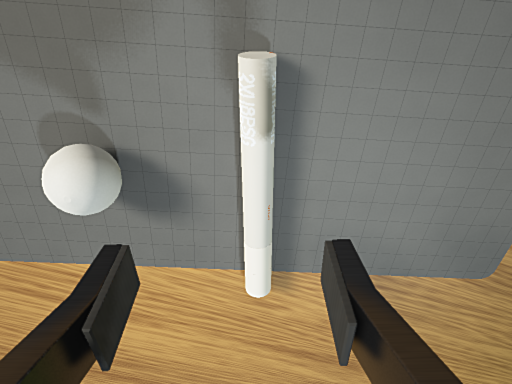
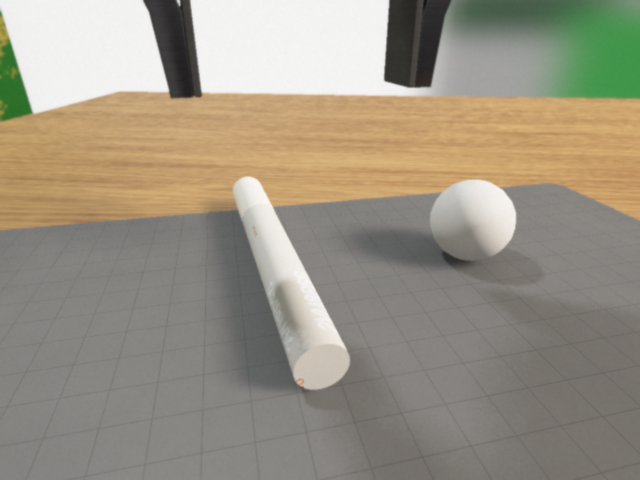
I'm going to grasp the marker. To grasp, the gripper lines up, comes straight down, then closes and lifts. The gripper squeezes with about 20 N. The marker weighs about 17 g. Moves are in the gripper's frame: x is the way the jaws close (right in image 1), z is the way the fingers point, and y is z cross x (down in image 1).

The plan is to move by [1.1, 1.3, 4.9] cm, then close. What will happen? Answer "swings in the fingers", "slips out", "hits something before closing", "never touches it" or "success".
never touches it

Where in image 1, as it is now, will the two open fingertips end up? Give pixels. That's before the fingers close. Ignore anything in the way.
[193, 211] and [324, 208]

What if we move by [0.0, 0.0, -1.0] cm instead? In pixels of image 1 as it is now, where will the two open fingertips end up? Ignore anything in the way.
[126, 288] and [328, 283]

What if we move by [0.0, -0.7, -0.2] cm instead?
[128, 253] and [325, 249]

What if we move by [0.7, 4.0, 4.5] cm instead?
[190, 256] and [313, 253]

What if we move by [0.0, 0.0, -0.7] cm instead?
[129, 279] and [325, 275]
